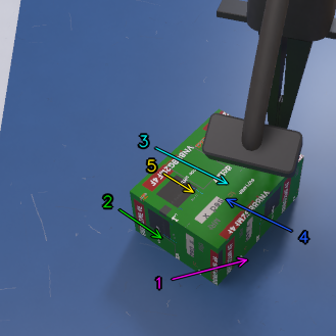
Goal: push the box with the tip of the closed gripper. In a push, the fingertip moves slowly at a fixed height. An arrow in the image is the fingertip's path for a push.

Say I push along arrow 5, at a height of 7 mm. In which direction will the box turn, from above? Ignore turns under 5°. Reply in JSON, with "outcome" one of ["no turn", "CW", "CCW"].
{"outcome": "no turn"}

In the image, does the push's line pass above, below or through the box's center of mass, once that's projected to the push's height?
Through it

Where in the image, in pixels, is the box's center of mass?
(218, 193)

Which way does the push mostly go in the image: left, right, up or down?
right
